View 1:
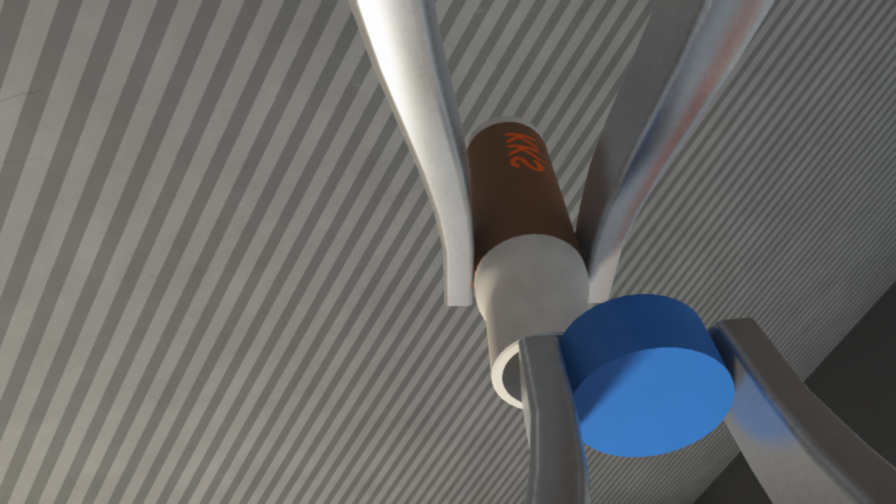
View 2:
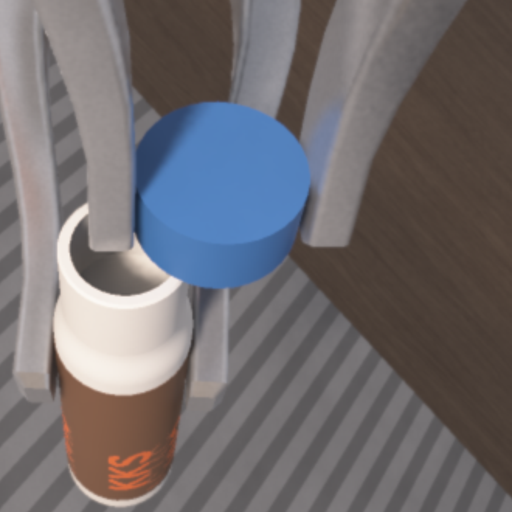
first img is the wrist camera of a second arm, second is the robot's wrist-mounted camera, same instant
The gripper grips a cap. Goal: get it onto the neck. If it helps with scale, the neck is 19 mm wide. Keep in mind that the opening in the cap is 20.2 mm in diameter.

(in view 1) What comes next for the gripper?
Move the cap 13.5 mm to the left and 1.7 mm away from the viewer. Then guide it straight on.

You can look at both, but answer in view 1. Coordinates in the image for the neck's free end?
(549, 375)

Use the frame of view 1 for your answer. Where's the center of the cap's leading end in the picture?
(629, 349)

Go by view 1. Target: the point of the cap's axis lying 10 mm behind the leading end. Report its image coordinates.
(647, 398)

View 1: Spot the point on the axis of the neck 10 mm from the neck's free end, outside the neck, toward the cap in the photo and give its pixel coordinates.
(558, 424)

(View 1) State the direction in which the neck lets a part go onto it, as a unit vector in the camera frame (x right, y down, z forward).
[-0.01, -0.58, 0.81]

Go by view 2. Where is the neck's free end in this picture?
(125, 247)

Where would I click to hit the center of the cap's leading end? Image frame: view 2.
(214, 217)

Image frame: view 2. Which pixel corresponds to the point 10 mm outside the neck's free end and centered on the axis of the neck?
(126, 206)

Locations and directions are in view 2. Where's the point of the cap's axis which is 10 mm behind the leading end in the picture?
(220, 176)

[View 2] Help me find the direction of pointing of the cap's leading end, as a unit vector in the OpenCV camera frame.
[-0.04, 0.58, 0.81]

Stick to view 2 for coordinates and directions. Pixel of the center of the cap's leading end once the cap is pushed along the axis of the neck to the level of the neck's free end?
(214, 218)

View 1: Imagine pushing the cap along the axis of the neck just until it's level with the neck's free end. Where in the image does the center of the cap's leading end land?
(629, 348)
